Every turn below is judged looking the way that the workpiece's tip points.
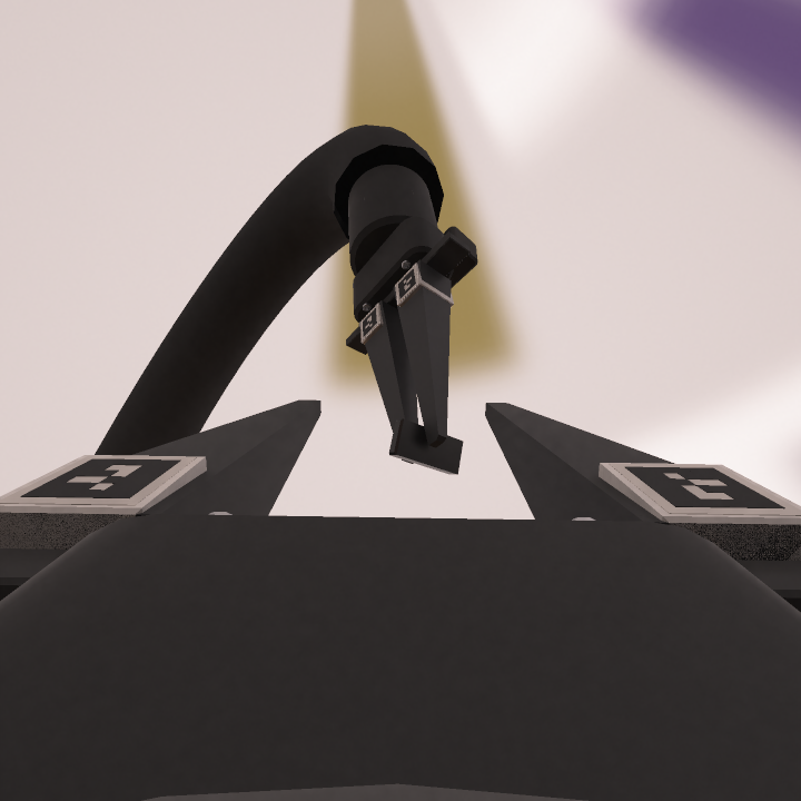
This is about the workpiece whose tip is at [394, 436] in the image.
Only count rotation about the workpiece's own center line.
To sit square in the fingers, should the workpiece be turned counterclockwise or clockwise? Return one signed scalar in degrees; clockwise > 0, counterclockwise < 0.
27
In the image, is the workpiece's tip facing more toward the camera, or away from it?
Toward
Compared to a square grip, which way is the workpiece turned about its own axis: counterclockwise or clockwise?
Counterclockwise
